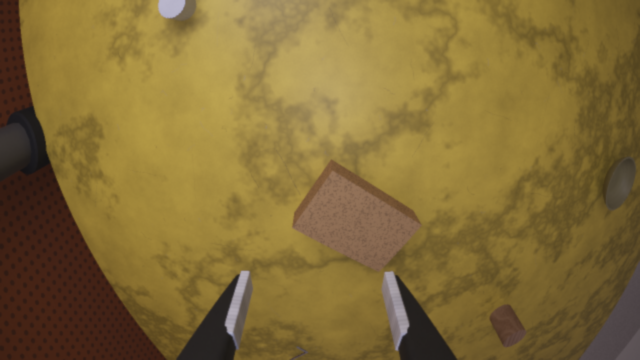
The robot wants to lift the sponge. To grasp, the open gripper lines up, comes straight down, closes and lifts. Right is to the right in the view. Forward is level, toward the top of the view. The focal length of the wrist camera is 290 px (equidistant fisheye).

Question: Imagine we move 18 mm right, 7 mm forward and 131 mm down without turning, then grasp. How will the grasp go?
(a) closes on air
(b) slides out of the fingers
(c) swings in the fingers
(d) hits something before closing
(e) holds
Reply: b

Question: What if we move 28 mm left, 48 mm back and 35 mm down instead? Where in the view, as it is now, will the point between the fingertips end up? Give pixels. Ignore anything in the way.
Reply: [278, 296]

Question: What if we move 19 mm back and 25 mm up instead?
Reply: [317, 341]

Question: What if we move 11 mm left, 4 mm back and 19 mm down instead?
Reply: [298, 265]

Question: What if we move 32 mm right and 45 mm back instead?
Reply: [369, 331]

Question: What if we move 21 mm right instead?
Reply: [357, 281]

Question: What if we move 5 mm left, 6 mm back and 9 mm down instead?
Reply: [308, 279]

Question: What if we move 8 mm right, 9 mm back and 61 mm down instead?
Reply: [328, 232]

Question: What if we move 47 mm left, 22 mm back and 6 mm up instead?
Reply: [234, 314]
